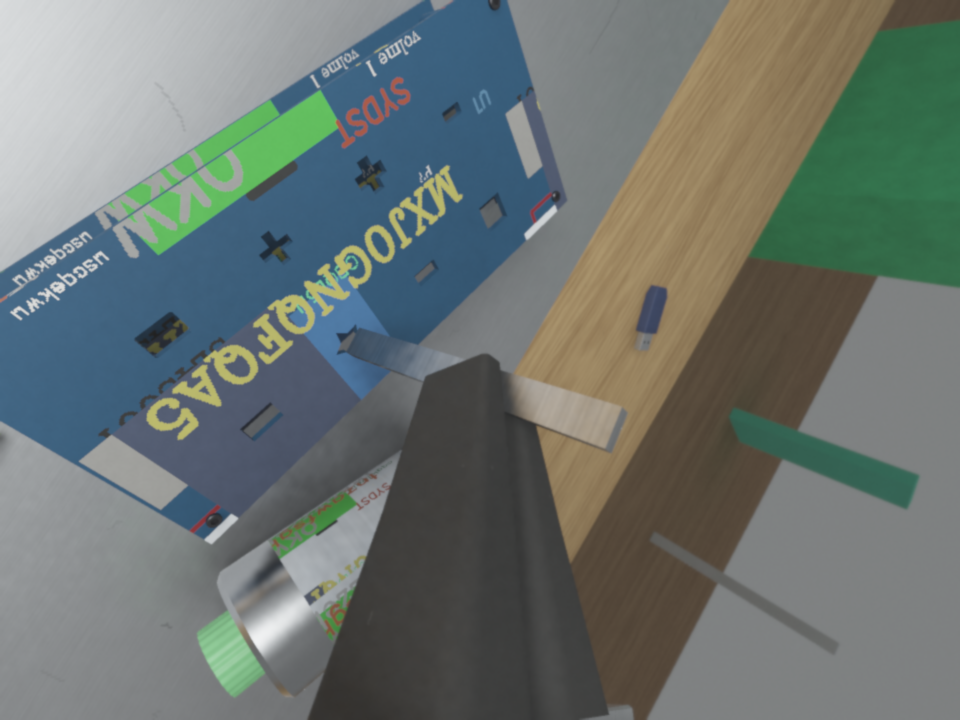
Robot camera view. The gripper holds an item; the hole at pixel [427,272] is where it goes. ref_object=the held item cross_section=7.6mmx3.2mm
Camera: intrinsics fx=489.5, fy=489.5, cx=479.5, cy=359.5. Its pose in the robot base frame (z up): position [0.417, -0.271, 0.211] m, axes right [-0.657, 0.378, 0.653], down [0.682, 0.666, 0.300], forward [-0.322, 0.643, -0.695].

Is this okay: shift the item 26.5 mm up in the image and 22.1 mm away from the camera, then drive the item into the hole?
Not yet. Tilt the item's rear end 6 degrees down in the image and 4 degrees toward the camera, pivoting on its tip. Twist it 18 degrees clockwise, as seen from its rear end. Then make that move, and push it straight in.

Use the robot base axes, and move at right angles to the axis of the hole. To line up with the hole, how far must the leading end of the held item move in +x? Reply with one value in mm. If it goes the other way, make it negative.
-34.0

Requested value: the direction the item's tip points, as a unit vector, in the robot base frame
[0.12, 0.00, -0.99]

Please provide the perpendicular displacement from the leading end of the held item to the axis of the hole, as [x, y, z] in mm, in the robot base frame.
[-34.0, 6.2, 0.0]

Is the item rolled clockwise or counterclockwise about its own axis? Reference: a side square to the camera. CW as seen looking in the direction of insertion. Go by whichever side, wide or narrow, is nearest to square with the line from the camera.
clockwise

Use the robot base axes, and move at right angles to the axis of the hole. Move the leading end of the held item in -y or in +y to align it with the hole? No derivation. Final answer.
+y

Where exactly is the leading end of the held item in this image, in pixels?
(356, 342)

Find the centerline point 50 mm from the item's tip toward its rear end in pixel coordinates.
(496, 389)

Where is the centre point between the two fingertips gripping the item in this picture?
(475, 376)

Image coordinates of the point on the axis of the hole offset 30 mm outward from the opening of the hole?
(490, 292)

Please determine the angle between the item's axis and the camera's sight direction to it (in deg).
36 degrees

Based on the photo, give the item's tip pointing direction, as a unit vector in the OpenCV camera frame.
[-0.73, -0.22, 0.65]

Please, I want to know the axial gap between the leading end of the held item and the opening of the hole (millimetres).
12.8 mm

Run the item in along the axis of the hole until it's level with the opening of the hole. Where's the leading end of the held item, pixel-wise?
(335, 330)
